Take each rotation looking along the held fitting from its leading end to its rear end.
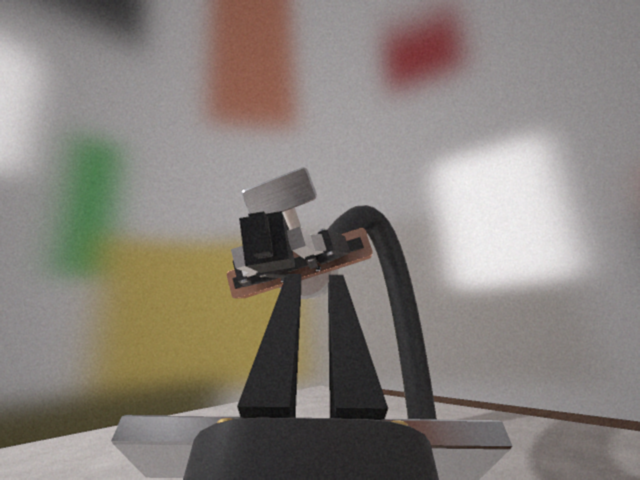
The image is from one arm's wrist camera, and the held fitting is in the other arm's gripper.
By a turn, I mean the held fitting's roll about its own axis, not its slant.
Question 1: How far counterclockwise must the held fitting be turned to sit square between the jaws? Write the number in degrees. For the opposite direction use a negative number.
8
